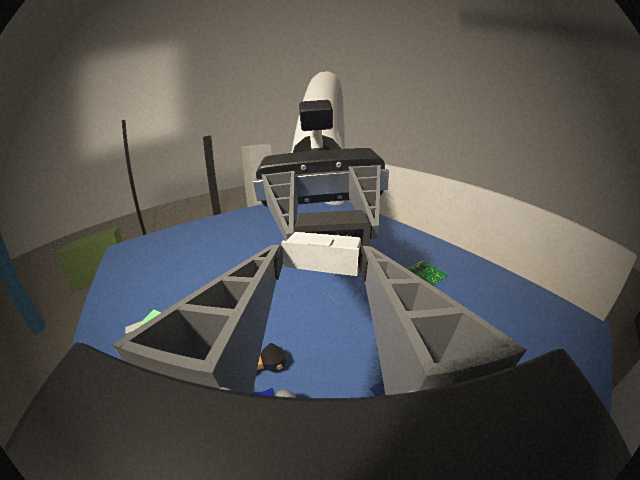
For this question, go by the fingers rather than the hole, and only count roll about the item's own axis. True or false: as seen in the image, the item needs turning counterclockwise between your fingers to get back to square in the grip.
False
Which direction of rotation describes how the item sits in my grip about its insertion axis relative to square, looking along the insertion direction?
Counterclockwise
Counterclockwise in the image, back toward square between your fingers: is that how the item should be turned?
No
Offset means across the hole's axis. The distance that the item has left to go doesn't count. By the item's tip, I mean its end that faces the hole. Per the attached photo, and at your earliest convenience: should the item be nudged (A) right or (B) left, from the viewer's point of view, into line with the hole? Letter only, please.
A
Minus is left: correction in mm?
4.1 mm
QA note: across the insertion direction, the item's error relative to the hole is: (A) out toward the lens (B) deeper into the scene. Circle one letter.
A
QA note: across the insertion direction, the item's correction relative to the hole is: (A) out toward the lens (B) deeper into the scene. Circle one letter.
B
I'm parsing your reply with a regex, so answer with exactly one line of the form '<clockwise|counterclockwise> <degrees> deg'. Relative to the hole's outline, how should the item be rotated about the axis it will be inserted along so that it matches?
counterclockwise 2 deg
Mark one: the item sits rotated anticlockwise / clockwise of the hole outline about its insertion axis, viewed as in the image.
clockwise
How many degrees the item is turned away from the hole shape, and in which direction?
2° clockwise
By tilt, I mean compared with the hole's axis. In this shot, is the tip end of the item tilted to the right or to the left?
It's tilted to the right.
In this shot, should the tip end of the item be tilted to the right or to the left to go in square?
It should be tilted to the left.
